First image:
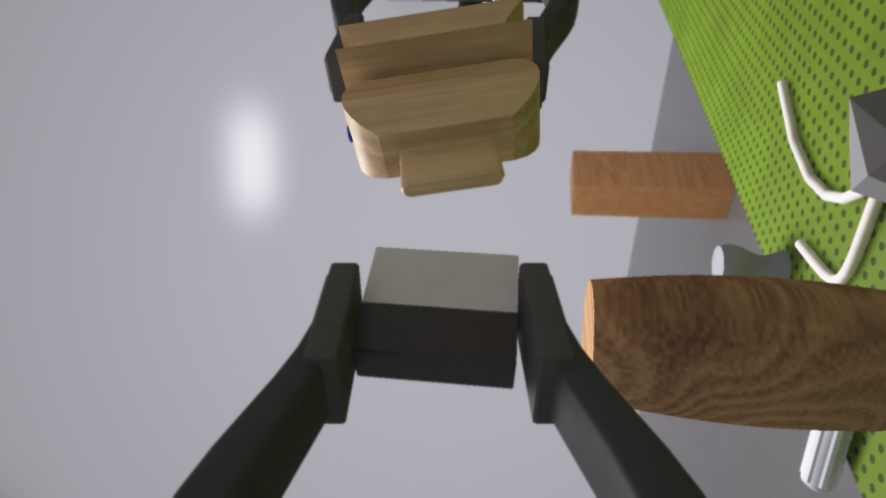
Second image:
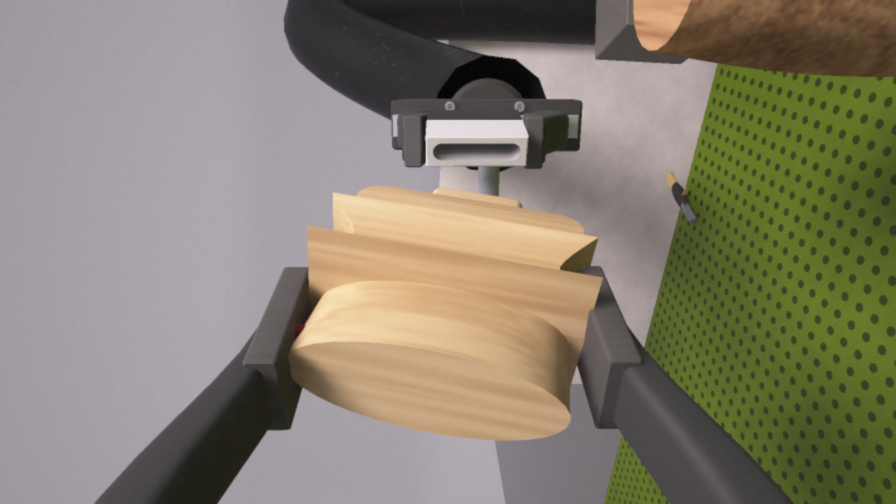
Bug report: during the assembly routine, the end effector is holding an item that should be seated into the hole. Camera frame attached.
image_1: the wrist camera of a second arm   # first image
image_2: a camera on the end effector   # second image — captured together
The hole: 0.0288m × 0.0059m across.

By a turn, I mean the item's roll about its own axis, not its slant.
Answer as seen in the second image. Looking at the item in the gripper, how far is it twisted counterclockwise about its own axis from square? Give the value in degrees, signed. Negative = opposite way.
-5.6
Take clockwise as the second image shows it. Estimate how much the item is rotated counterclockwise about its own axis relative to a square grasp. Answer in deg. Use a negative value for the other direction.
-5.6
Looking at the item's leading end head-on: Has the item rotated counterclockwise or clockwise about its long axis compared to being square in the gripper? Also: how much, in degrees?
Counterclockwise, 5.6°
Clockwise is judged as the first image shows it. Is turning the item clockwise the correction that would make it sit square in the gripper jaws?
Yes
